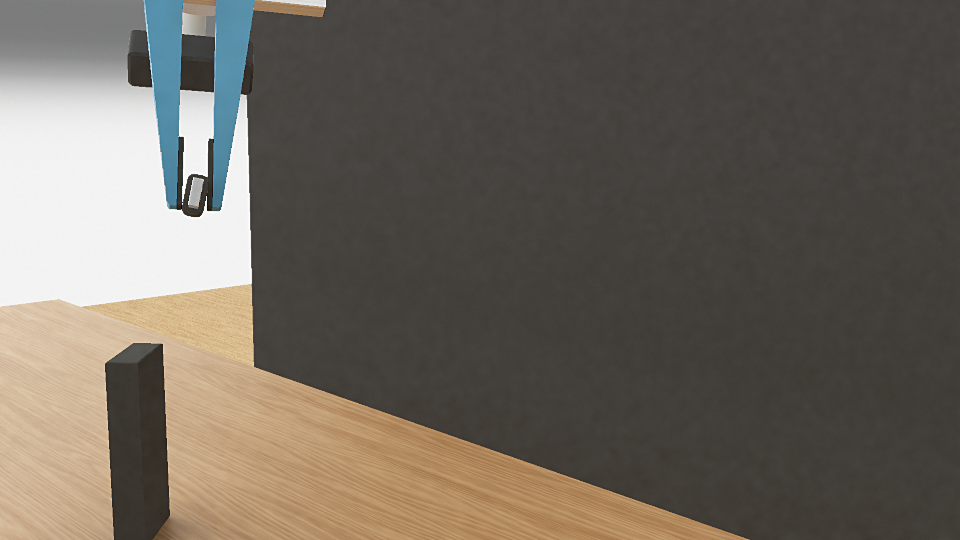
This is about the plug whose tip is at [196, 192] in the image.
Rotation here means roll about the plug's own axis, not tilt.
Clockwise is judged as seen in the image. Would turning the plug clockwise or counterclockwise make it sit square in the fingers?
Counterclockwise
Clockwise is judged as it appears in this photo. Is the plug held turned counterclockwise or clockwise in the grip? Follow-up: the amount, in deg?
9 deg clockwise
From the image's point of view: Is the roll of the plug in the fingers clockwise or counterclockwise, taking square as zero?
Clockwise
